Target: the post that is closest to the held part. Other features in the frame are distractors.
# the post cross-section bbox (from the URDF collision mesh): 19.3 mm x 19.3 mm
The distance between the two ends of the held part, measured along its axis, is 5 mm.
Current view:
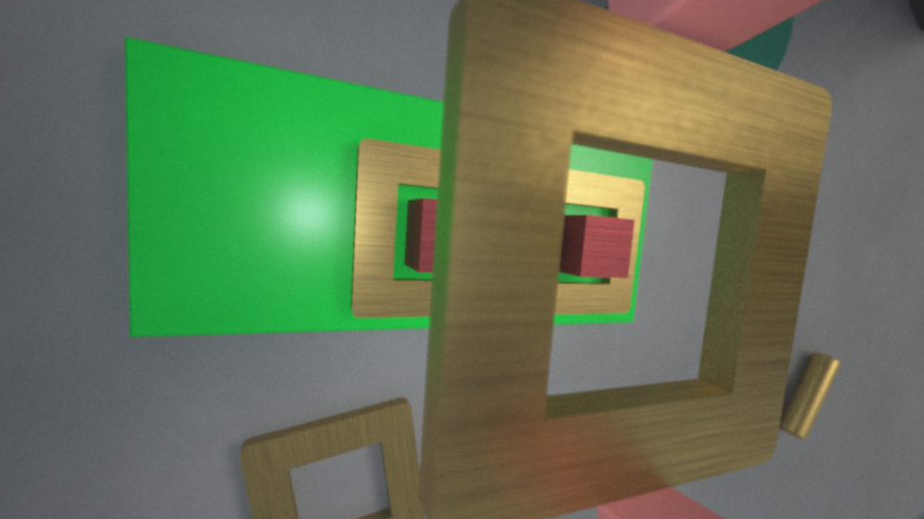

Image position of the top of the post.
(456, 237)
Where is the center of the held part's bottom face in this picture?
(631, 276)
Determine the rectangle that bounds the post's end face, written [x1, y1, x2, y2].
[418, 197, 491, 274]
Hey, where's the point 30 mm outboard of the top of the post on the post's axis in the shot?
(506, 246)
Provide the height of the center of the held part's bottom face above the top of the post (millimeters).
65 mm
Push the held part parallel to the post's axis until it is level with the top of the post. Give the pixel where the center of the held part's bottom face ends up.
(452, 241)
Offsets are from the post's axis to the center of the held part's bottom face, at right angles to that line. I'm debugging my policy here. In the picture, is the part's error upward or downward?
Downward
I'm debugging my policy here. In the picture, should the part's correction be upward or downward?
Upward
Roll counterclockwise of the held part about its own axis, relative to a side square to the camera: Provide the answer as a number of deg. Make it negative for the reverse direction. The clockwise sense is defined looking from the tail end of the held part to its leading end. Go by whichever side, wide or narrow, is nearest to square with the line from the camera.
7
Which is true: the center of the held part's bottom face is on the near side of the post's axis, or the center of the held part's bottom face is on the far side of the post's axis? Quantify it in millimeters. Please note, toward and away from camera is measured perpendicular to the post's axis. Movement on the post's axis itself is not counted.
near side, 1 mm
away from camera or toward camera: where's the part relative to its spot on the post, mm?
toward camera, 1 mm
